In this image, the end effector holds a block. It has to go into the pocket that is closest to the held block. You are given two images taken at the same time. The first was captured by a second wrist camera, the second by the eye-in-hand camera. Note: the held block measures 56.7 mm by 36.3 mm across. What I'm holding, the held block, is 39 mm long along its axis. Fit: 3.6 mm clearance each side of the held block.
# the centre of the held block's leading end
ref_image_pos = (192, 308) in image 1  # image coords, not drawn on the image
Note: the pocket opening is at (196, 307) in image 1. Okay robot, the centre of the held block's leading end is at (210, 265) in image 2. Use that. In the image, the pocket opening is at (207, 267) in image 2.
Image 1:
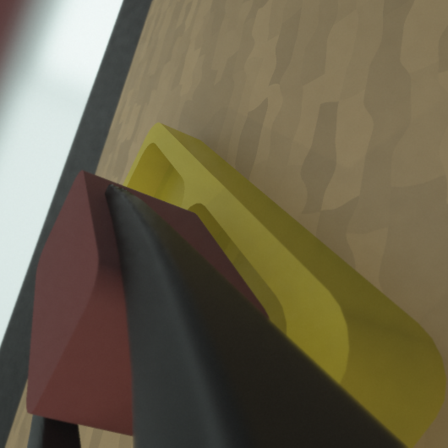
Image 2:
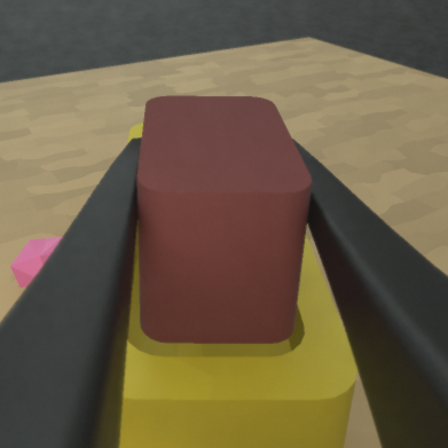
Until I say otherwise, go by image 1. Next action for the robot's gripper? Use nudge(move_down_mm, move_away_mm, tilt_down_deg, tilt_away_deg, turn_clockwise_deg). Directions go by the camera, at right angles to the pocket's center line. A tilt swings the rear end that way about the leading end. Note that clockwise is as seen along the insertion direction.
nudge(-0.4, 1.9, 0, 0, 0)
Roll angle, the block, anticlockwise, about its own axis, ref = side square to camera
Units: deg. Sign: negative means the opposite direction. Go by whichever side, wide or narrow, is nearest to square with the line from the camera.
-31
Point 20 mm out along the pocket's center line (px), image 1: (132, 287)
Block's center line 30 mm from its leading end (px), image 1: (91, 276)
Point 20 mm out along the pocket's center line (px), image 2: (209, 205)
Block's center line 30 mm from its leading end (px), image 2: (214, 166)
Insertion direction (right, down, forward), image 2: [0.00, 0.92, 0.39]
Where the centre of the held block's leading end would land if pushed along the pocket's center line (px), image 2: (210, 272)
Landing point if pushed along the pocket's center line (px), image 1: (199, 310)
